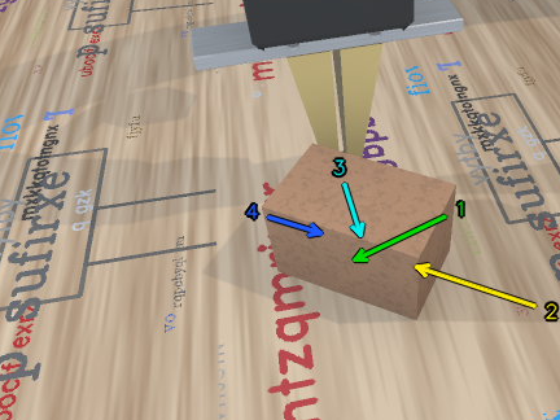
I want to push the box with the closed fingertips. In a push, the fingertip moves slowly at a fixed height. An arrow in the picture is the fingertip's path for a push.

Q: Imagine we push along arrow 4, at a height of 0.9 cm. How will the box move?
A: It slides along with almost no turn.
